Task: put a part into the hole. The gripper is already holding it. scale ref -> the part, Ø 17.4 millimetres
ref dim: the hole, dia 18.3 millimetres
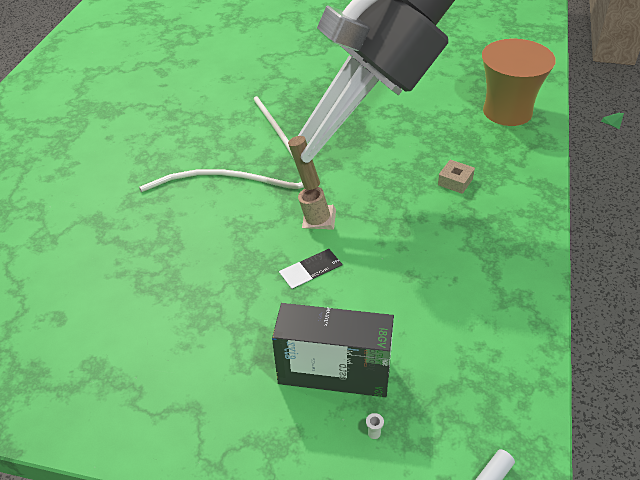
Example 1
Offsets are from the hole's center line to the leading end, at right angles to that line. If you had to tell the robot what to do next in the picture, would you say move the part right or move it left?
I'd say move it left.
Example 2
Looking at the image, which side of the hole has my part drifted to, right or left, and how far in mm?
Right, 4.4 mm
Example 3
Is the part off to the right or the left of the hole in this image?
The right
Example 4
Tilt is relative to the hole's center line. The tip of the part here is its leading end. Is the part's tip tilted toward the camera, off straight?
Yes.
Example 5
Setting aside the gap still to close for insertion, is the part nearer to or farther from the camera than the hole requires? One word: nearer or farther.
farther
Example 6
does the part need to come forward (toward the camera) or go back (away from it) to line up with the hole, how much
forward, 8.4 mm
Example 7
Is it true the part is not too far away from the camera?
No
